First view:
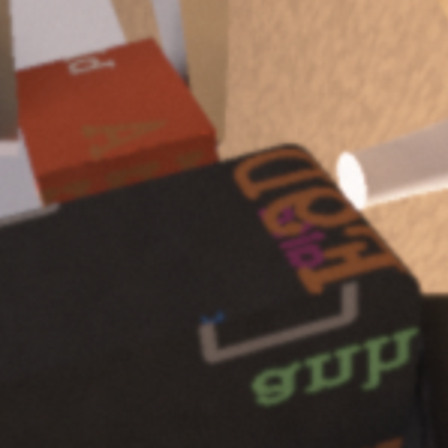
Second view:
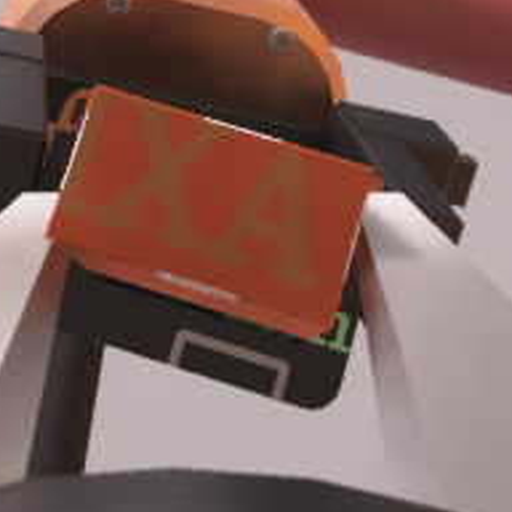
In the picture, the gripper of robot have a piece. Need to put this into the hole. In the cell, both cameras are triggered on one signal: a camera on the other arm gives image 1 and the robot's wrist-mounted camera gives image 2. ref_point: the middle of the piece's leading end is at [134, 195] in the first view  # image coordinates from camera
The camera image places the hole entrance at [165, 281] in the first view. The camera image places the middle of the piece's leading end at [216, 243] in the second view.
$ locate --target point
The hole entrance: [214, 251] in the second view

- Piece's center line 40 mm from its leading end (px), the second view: [211, 207]
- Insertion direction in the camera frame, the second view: [0.00, 0.30, 0.95]
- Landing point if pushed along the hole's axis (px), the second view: [218, 258]
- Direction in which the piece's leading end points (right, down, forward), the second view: [0.00, 0.30, 0.95]
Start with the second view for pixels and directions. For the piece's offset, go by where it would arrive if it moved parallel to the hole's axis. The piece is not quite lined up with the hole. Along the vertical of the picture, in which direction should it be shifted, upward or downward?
Upward
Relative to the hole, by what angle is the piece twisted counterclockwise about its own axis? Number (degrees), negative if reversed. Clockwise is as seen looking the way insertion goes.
0
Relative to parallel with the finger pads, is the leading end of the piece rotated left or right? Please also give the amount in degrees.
0 degrees
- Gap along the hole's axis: 24.3 mm
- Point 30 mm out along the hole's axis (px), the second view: [210, 231]
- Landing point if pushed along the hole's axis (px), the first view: [170, 276]
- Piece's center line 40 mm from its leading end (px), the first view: [91, 100]
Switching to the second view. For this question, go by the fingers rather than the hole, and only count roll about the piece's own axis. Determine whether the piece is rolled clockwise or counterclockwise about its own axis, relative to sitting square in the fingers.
Clockwise
